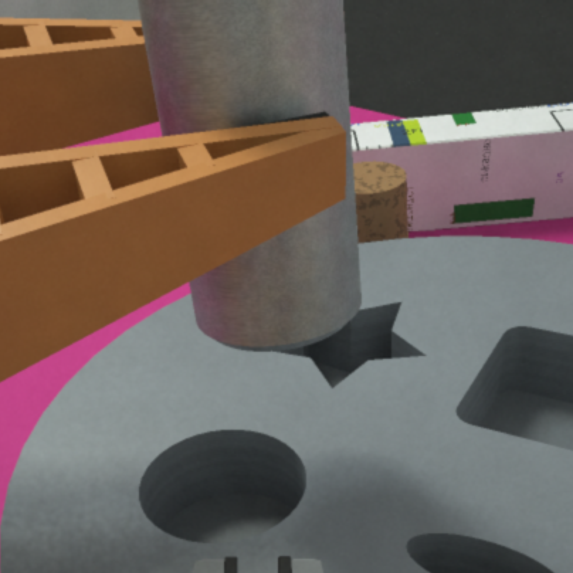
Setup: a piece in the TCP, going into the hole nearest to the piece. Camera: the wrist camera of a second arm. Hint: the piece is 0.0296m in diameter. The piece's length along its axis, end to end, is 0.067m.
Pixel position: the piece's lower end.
[279, 317]

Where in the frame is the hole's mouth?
[222, 482]

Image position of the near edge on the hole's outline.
[226, 542]

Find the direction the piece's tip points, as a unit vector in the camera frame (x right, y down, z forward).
[0.13, 0.80, 0.59]

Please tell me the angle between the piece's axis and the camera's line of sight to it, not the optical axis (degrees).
65 deg

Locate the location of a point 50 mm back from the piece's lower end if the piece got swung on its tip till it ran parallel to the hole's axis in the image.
[254, 9]

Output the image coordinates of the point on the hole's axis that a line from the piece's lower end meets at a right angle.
[201, 348]

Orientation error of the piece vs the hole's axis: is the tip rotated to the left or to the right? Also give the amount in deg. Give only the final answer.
Right, 2 deg

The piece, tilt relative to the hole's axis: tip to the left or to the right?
Right

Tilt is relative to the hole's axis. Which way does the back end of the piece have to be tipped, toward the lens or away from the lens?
Toward the lens

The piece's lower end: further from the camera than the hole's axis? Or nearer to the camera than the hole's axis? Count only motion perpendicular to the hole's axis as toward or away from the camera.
Further

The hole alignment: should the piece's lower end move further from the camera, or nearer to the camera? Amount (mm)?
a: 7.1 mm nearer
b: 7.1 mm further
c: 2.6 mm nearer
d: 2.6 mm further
a

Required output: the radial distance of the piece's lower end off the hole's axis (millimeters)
15.9 mm
